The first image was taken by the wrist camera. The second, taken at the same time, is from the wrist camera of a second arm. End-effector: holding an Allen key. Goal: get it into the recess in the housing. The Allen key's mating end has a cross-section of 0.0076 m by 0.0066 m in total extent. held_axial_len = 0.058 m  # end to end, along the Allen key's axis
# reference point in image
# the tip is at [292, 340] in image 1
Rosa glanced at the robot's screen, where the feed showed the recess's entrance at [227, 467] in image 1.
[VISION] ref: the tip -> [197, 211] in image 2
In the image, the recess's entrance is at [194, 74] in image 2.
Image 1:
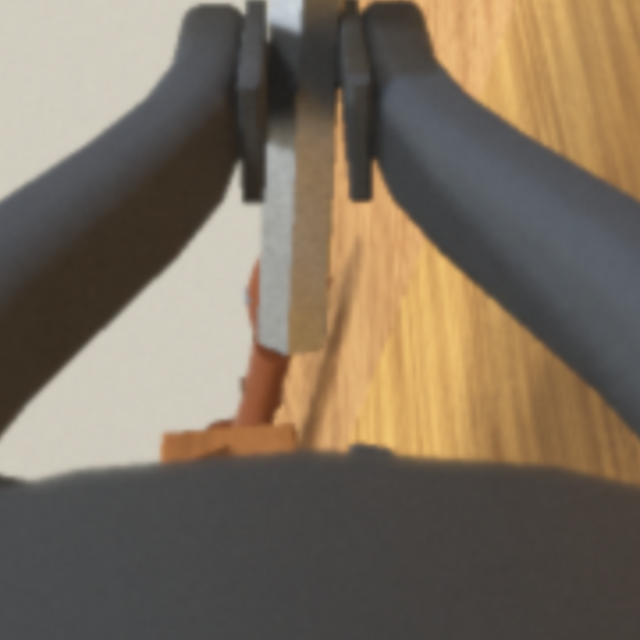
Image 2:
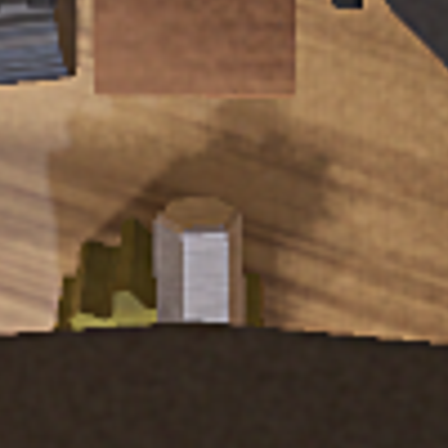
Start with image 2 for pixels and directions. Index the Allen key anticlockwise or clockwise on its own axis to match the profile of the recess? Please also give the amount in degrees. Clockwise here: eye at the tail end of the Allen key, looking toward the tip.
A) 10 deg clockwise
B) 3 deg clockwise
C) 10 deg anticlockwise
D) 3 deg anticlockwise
C

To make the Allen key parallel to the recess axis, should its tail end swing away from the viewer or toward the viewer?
Toward

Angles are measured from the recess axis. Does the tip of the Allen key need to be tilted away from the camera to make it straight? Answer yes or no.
yes

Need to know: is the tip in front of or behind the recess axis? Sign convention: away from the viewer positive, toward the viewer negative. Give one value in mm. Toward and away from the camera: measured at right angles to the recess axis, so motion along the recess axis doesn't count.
8

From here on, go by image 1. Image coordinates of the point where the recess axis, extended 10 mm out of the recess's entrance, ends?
[219, 382]

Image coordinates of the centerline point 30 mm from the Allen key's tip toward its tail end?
[304, 59]

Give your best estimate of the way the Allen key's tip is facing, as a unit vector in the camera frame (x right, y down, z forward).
[-0.03, 0.97, 0.25]

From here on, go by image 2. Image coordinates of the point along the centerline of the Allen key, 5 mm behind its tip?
[199, 266]

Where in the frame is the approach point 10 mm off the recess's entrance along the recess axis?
[195, 194]

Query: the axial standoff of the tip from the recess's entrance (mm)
14 mm

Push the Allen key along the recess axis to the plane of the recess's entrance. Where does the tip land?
[196, 50]

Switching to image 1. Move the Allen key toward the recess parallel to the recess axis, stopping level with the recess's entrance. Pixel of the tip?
[302, 461]
